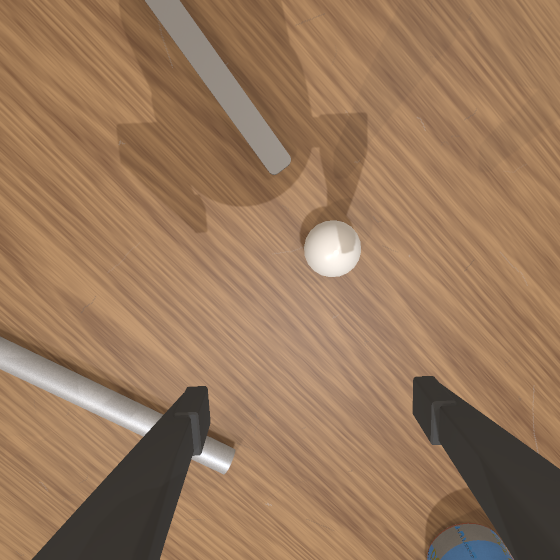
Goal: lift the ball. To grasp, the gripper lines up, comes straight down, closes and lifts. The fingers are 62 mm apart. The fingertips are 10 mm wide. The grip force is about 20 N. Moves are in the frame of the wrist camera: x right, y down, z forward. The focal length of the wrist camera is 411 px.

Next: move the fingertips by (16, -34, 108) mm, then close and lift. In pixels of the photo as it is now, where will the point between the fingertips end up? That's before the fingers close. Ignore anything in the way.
(324, 284)

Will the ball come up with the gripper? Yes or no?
No

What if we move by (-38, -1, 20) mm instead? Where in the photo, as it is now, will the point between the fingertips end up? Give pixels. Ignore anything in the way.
(198, 381)

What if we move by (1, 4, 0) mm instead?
(313, 412)
